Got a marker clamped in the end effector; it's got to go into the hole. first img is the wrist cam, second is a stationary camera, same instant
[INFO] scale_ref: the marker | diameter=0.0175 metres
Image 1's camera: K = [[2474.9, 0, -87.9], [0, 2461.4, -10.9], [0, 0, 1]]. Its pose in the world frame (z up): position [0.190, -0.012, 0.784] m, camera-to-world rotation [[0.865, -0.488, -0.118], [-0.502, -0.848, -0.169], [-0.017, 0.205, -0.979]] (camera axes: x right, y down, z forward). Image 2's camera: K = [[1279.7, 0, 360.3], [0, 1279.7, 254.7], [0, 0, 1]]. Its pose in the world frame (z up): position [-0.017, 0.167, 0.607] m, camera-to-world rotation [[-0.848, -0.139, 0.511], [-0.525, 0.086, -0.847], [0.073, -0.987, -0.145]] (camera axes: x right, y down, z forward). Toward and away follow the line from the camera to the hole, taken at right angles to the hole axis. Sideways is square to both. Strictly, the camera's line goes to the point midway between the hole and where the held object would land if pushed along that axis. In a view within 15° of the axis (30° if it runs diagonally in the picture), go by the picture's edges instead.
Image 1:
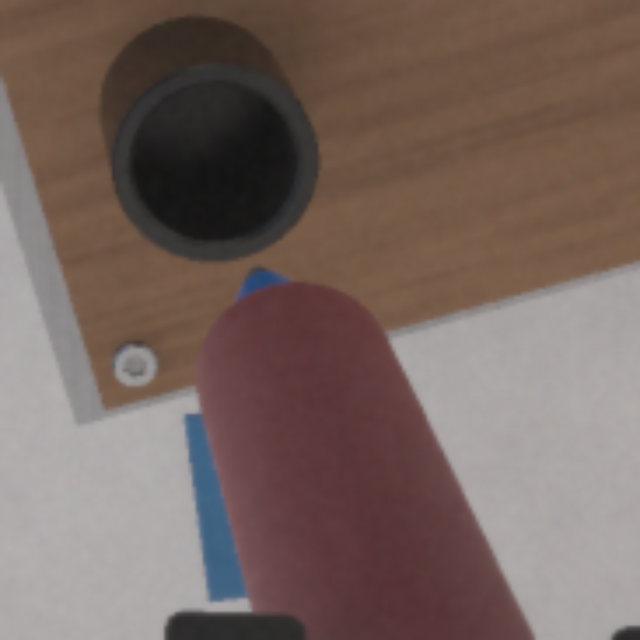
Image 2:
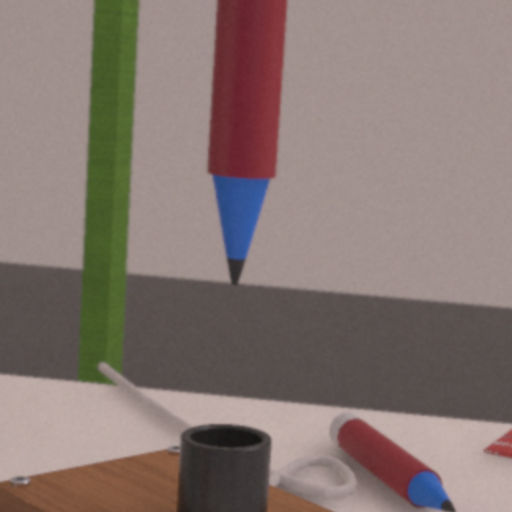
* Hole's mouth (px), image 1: (215, 165)
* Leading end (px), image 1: (257, 274)
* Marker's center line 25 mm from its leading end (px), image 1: (290, 363)
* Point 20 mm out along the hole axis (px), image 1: (234, 216)
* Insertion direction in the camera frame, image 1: [0.02, -0.21, 0.98]
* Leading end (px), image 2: (234, 284)
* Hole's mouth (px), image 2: (226, 436)
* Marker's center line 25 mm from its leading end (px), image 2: (240, 187)
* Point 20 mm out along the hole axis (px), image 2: (231, 361)
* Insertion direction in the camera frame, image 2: [-0.07, 0.99, 0.15]
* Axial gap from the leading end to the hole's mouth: 40.4 mm
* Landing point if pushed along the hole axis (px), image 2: (225, 436)
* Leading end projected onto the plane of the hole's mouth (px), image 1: (215, 162)
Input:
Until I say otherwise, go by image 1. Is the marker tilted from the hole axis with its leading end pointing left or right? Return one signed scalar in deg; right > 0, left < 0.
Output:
0
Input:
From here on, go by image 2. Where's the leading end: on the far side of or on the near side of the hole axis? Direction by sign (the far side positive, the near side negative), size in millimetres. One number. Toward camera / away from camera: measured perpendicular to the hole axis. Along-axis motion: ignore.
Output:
-0.1
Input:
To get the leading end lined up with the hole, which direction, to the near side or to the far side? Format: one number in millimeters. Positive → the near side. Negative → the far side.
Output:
-0.1
